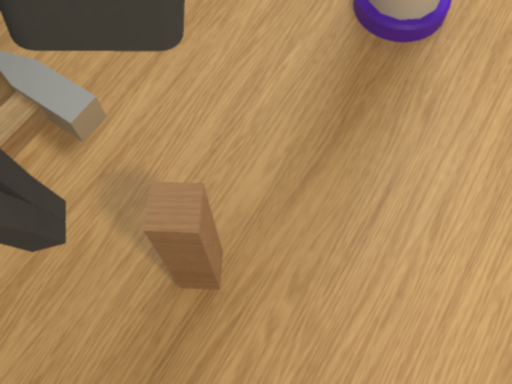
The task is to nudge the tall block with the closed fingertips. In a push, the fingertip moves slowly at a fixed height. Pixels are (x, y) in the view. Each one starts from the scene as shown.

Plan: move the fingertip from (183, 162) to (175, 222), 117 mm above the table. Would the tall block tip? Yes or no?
Yes

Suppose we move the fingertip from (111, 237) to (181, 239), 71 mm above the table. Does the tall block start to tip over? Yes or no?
Yes
